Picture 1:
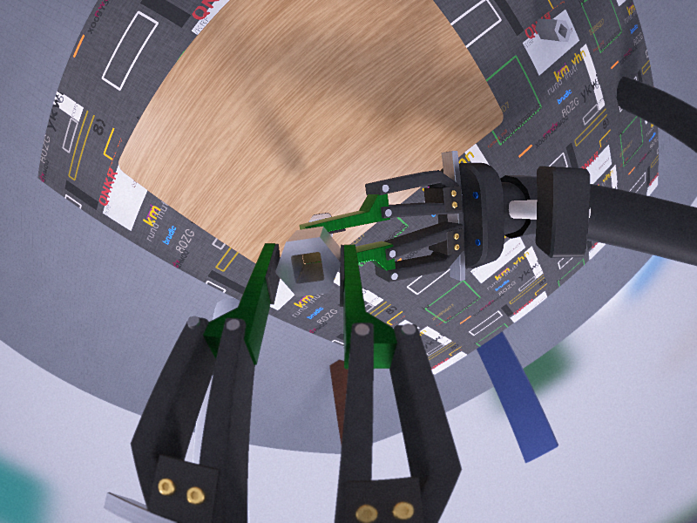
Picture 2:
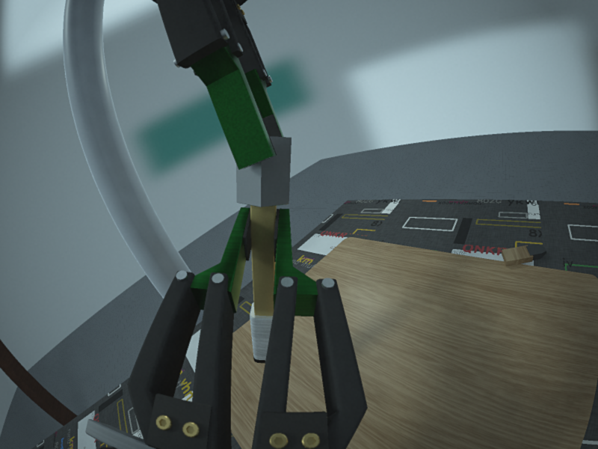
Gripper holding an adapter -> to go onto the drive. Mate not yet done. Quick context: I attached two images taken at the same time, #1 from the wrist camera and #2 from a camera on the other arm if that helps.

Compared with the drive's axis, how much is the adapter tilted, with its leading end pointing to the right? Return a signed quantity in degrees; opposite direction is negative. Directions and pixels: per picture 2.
0
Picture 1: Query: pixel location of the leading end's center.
(313, 251)
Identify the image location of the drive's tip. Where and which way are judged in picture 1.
(313, 251)
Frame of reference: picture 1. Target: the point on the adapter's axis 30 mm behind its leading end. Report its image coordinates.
(308, 266)
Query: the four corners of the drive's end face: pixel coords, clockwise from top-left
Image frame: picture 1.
(300, 241), (323, 238), (326, 260), (304, 263)
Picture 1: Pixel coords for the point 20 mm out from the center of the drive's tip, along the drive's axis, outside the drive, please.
(310, 260)
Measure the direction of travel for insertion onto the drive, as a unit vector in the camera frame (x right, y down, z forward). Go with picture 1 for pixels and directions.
[-0.03, -0.25, 0.97]
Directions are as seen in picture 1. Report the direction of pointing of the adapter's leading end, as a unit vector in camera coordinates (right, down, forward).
[-0.02, -0.26, 0.97]
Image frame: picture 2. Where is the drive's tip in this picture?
(264, 200)
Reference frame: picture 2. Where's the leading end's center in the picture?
(264, 200)
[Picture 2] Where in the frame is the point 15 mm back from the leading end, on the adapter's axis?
(264, 170)
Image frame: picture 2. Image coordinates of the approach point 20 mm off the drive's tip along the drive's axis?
(264, 161)
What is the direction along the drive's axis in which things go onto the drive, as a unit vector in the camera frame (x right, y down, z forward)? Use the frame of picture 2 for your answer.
[-0.04, 0.95, 0.32]
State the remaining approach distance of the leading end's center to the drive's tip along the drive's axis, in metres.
0.0003 m
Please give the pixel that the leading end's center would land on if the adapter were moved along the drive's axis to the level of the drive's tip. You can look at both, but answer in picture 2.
(264, 200)
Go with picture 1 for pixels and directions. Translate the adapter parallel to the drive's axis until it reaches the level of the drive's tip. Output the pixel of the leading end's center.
(313, 251)
